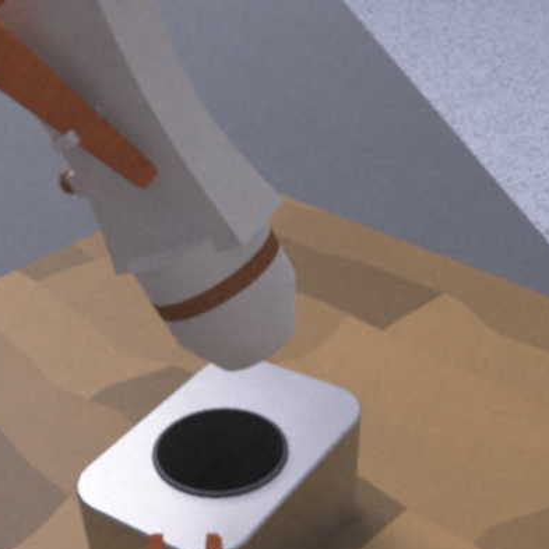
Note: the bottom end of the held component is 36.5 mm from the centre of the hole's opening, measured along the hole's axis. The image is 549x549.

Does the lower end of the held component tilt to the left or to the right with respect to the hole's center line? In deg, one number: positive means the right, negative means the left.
26
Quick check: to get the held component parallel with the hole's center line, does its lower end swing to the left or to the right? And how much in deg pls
26° left
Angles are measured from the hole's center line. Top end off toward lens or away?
away
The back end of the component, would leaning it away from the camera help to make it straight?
No
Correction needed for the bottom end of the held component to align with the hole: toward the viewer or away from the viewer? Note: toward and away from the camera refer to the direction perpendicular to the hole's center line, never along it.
away
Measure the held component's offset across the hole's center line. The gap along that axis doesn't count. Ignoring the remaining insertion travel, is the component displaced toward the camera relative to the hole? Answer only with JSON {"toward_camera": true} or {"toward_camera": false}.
{"toward_camera": true}
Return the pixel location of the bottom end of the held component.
(257, 343)
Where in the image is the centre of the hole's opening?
(219, 448)
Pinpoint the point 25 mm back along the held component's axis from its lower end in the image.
(203, 254)
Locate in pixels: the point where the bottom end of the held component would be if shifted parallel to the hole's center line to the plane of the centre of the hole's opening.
(260, 461)
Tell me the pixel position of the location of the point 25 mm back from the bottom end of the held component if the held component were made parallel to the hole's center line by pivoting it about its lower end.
(254, 245)
